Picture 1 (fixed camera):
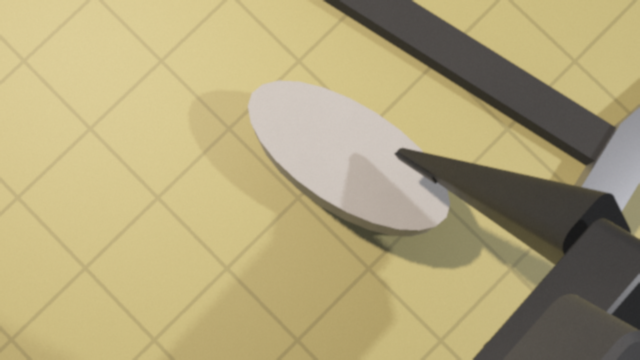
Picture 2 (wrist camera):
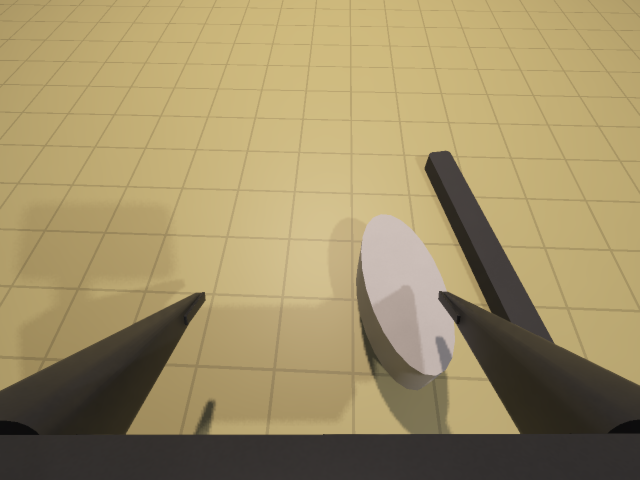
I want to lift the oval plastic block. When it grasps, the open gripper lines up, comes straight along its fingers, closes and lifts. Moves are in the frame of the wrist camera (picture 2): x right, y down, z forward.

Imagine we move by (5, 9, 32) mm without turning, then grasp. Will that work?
No

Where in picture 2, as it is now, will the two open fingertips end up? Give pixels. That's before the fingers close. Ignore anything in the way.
(234, 302) and (428, 301)

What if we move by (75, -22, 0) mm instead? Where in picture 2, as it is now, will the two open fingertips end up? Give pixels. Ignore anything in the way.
(364, 248) and (597, 247)

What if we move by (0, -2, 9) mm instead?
(211, 288) and (432, 288)

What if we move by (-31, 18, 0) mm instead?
(138, 334) and (371, 333)

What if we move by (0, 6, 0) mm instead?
(205, 309) and (438, 308)

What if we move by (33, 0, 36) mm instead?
(283, 285) and (473, 284)

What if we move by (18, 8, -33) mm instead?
(224, 330) and (518, 329)
